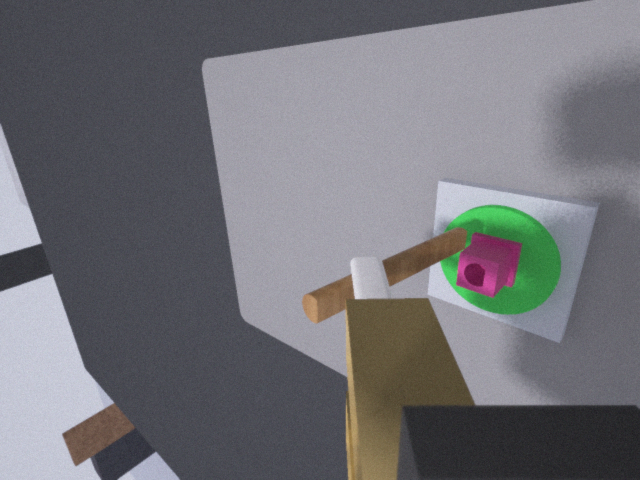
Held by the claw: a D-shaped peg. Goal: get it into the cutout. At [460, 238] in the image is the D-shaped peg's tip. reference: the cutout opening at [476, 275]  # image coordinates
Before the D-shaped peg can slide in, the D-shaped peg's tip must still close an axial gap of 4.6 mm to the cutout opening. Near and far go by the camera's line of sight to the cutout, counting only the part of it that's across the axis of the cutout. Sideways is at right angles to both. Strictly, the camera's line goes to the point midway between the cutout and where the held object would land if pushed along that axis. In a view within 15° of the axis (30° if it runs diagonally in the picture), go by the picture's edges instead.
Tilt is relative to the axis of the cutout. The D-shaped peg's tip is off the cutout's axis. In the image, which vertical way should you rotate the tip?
Up
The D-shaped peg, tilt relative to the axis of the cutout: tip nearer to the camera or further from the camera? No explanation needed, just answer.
Nearer
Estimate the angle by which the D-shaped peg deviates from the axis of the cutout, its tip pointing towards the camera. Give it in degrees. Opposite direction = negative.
+5
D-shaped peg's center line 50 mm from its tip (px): [372, 280]
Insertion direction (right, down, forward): [0.68, -0.32, 0.66]
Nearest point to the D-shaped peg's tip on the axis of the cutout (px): [471, 279]
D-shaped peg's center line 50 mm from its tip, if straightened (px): [391, 289]
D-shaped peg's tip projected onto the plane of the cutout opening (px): [465, 234]
